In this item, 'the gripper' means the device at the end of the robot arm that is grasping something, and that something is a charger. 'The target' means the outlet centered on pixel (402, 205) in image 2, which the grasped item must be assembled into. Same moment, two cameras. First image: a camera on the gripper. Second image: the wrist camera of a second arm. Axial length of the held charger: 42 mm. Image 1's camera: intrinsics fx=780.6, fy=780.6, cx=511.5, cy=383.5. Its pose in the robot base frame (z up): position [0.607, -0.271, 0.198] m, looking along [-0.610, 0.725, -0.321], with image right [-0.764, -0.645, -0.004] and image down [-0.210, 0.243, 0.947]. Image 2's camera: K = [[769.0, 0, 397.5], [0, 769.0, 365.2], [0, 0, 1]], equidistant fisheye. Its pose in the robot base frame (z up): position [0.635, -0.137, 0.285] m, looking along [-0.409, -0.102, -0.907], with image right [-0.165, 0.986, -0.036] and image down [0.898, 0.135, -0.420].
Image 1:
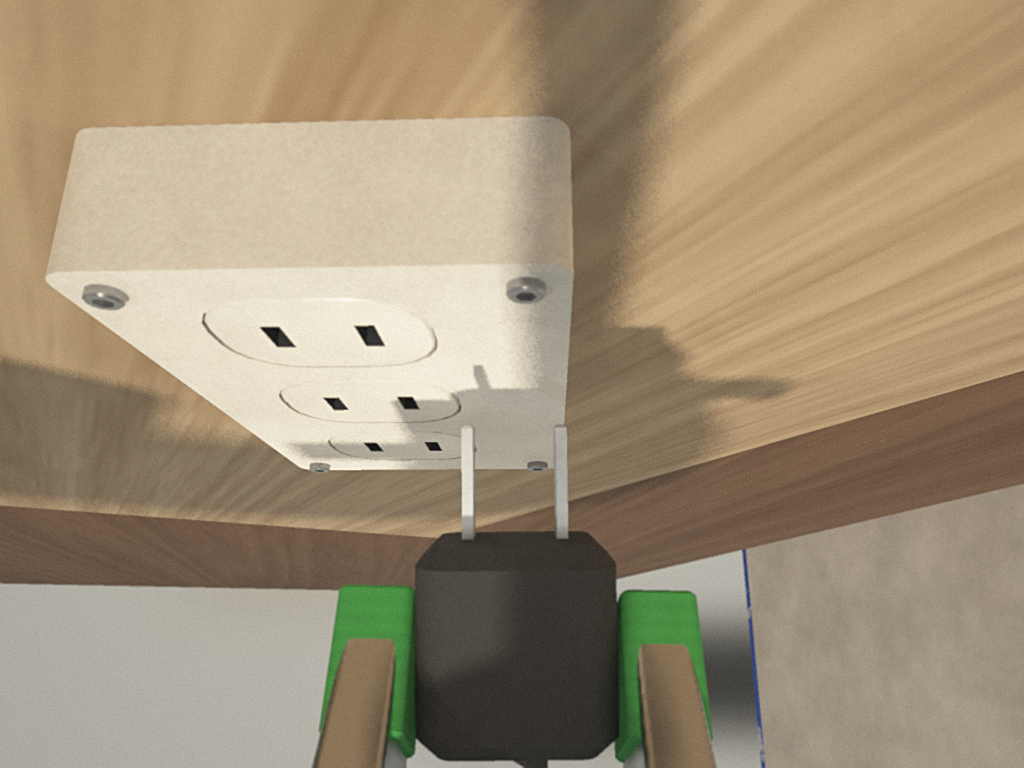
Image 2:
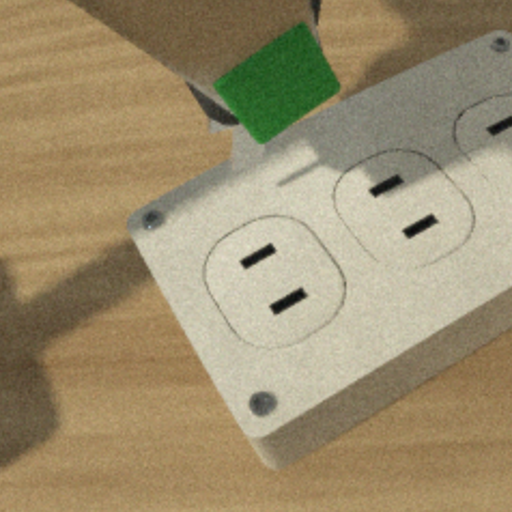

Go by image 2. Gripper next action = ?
Swing the charger's tail end 14 deg to the left and 6 deg nearer to the camera, pivoting on its tip. Twist it 2 deg anticlockwise, as seen from its tail end. Shift the charger 31.7 mm to the right and 15.1 mm nearer to the camera. Then push it straight in.
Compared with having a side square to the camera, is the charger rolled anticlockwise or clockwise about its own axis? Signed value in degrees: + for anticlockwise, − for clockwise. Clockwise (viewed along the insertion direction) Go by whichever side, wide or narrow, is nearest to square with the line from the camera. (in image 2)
25
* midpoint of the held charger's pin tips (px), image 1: (514, 425)
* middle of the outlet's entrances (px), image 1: (372, 403)
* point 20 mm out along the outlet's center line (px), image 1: (364, 518)
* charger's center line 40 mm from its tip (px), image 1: (517, 719)
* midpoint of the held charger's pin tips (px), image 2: (234, 147)
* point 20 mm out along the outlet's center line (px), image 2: (399, 141)
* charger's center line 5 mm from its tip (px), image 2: (235, 129)
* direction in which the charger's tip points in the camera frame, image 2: [-0.19, 0.54, 0.82]
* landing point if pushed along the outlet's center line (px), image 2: (244, 180)
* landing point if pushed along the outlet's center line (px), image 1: (514, 352)
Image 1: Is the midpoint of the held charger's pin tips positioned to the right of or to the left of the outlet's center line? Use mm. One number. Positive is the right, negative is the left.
21.9
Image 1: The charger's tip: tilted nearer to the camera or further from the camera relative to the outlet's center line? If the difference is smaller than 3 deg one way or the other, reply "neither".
nearer
